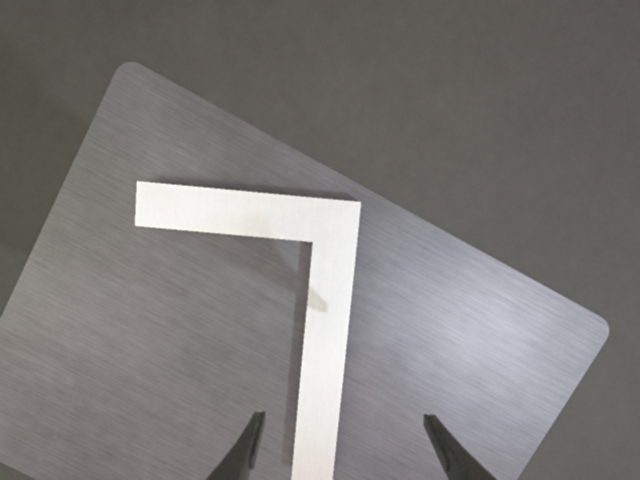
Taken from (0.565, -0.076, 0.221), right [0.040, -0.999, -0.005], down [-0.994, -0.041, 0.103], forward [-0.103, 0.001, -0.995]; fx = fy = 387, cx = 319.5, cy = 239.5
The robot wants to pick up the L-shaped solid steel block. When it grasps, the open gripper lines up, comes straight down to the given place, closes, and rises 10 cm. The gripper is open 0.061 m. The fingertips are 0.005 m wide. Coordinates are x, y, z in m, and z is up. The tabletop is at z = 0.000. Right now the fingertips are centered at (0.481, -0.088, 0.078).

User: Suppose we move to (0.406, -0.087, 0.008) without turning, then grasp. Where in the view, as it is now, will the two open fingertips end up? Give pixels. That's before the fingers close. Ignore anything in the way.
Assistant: (278, 470) and (381, 472)

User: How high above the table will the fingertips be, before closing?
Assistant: 0.008 m

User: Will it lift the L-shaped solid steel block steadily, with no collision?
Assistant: No.
